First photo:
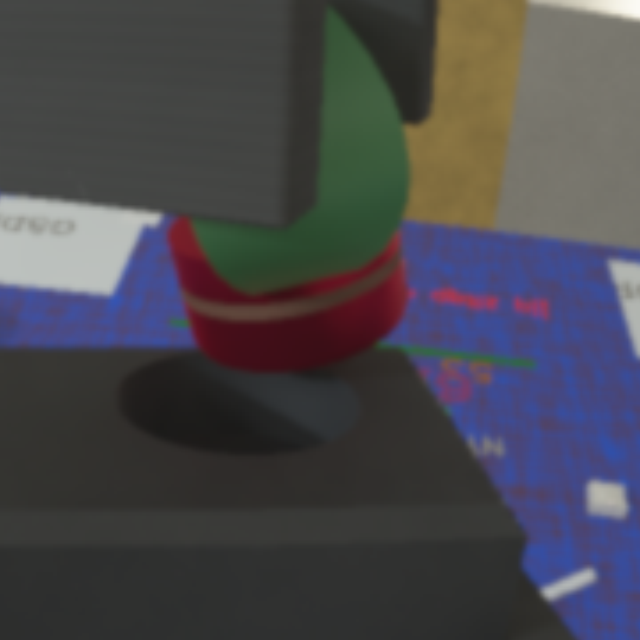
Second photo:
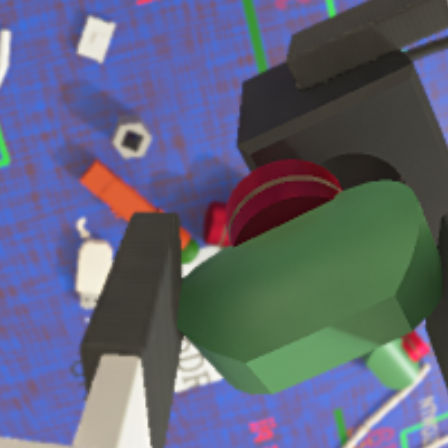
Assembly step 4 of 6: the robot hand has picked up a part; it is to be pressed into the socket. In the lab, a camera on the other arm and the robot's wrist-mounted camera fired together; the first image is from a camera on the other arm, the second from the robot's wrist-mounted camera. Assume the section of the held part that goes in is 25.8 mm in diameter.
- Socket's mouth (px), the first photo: (238, 397)
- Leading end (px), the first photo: (301, 319)
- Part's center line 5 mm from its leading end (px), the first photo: (293, 280)
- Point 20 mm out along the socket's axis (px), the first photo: (247, 213)
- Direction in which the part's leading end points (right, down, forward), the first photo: [0.26, 0.87, 0.43]
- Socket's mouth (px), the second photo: (352, 207)
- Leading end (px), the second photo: (283, 207)
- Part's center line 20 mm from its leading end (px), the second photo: (304, 270)
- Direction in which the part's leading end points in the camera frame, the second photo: [-0.16, -0.48, 0.86]
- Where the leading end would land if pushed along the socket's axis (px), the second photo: (283, 199)
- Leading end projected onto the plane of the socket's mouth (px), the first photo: (299, 351)

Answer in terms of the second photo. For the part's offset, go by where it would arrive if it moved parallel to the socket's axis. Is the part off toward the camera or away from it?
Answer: toward

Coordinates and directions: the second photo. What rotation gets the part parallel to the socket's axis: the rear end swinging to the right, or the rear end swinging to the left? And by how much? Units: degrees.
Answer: 7° left

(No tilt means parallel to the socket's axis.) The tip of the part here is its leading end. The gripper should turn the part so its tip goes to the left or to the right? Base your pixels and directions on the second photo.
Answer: So the tip goes to the right.

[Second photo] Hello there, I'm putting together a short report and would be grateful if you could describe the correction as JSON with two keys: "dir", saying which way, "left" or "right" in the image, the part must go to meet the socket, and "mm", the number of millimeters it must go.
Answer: {"dir": "right", "mm": 15}

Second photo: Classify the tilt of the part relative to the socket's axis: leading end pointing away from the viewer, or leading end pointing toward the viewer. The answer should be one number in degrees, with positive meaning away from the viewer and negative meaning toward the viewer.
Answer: -14

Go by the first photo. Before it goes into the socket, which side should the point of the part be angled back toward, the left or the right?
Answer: It should be angled back toward the left.

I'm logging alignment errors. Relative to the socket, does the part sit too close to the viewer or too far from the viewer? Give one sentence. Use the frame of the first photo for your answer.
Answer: It sits too far from the viewer.

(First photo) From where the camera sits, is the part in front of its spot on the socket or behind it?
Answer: behind
